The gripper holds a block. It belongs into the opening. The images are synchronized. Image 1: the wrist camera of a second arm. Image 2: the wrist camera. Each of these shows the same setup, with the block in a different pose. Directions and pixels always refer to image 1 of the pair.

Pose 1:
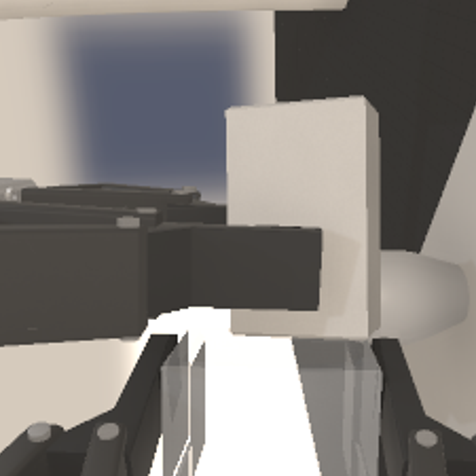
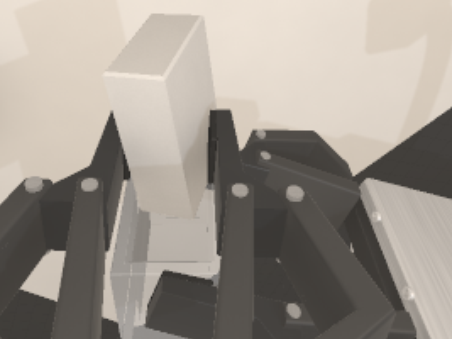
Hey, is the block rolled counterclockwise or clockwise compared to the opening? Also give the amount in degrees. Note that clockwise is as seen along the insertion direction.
18° clockwise
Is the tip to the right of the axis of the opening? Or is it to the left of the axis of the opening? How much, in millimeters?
9.0 mm right
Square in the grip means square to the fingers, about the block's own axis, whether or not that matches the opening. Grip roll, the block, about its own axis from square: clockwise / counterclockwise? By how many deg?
17° clockwise
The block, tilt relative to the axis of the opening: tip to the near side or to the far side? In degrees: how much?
6° to the near side
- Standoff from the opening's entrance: 5.4 mm

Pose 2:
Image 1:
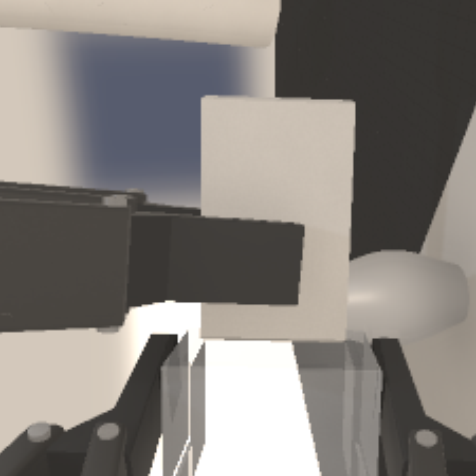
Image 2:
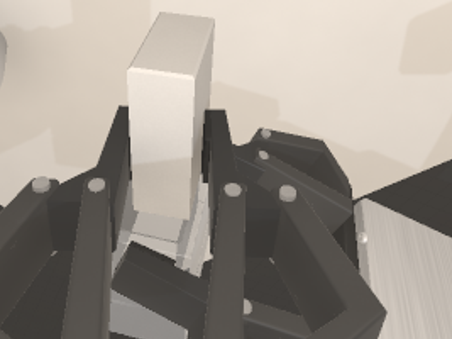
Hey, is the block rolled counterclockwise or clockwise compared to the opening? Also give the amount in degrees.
1° counterclockwise
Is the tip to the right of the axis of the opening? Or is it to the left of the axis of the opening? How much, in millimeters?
0.4 mm left
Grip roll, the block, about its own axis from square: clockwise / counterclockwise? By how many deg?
10° clockwise
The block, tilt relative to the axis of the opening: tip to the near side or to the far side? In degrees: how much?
1° to the near side
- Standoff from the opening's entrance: 5.7 mm

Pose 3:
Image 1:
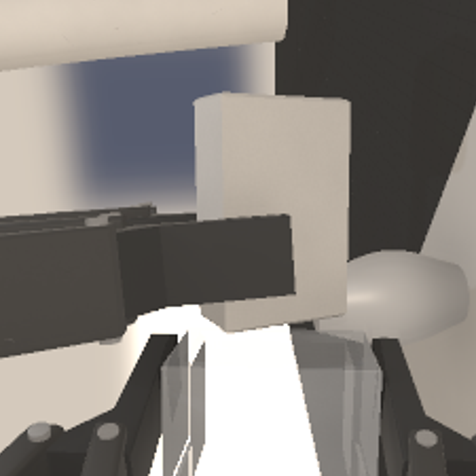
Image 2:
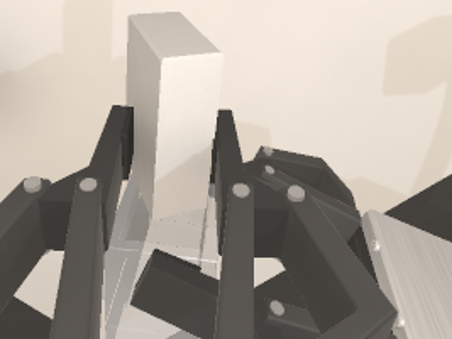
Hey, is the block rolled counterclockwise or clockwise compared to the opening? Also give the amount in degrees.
29° counterclockwise
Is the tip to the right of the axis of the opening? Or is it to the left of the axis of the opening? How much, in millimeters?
0.6 mm left
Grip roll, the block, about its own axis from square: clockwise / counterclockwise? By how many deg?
22° counterclockwise
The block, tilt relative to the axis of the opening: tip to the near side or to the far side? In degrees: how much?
2° to the far side
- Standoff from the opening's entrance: 7.5 mm
